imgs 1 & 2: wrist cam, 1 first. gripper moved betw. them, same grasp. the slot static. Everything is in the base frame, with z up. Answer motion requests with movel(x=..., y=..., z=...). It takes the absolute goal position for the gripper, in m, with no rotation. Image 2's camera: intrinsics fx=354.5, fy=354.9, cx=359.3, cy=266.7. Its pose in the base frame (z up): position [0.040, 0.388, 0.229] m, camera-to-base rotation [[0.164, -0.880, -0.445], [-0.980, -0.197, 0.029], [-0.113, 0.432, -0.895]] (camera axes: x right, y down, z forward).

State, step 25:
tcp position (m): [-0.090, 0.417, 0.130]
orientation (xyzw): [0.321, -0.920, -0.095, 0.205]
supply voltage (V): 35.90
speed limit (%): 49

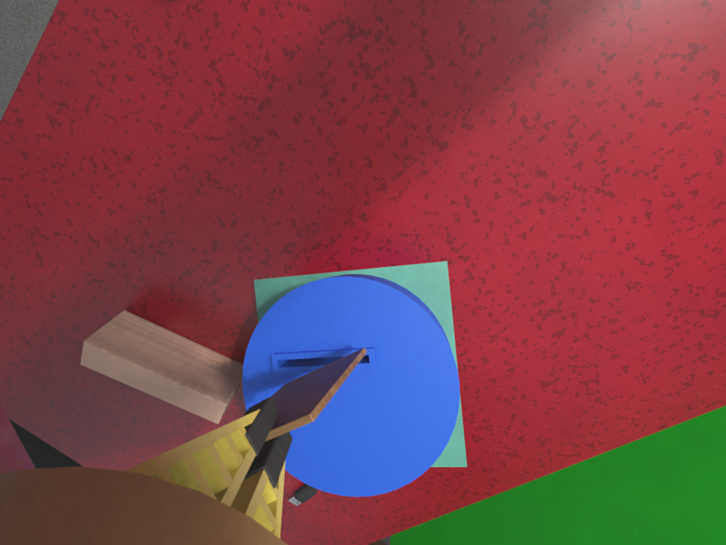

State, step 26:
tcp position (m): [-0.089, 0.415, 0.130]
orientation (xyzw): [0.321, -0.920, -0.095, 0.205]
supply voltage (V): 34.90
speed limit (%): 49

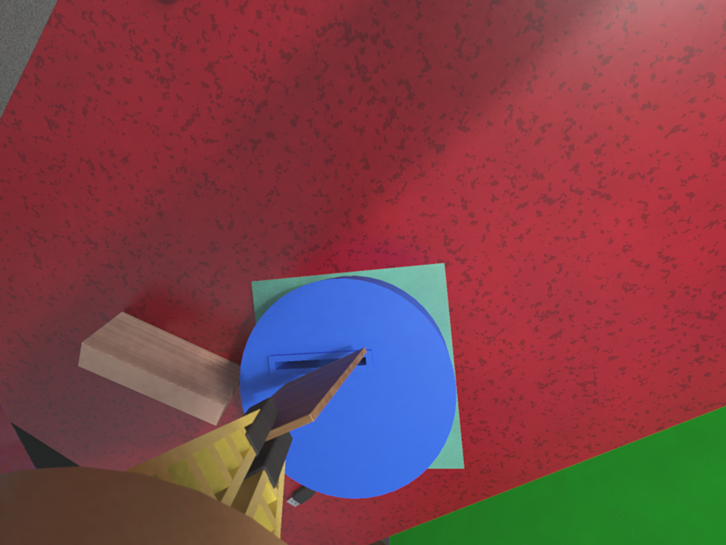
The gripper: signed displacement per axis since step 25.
[0.001, -0.002, 0.000]
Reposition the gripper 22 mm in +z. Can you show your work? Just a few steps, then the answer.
Now at [-0.089, 0.415, 0.130]
Move by [0.000, 0.000, 0.022]
x: -0.089 + 0.000 = -0.089
y: 0.415 + 0.000 = 0.415
z: 0.130 + 0.022 = 0.152
=> movel(x=-0.089, y=0.415, z=0.152)
